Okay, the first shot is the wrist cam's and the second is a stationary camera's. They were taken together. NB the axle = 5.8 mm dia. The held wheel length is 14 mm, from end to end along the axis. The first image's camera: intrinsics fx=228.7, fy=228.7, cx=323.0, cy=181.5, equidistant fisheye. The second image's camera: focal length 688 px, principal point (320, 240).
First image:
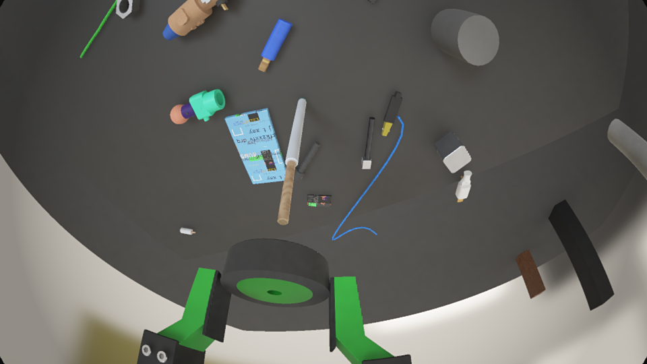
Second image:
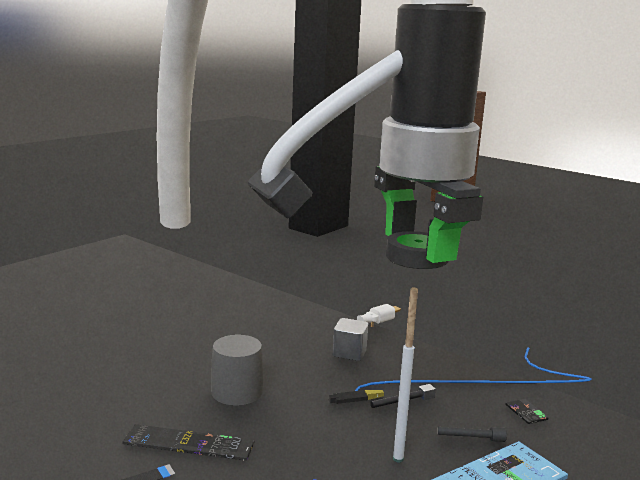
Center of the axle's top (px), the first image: (282, 222)
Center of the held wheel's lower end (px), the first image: (277, 265)
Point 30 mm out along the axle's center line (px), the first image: (276, 275)
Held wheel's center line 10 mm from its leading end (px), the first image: (275, 284)
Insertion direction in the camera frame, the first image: [-0.01, -0.68, 0.73]
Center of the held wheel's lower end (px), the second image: (417, 258)
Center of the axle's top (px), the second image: (414, 288)
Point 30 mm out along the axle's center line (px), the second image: (417, 251)
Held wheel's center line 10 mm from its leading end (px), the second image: (418, 245)
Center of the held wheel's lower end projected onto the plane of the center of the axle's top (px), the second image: (414, 288)
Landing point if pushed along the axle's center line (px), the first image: (282, 222)
